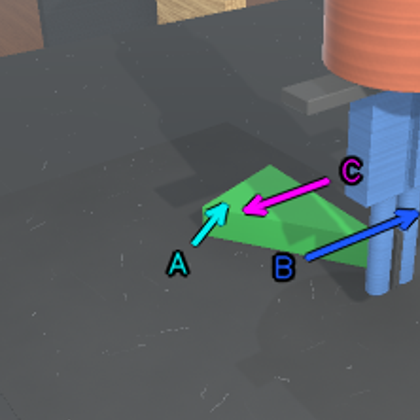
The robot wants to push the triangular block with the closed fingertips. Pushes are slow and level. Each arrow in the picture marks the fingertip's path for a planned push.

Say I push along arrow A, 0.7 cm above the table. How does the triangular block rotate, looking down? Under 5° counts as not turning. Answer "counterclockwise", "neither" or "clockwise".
clockwise
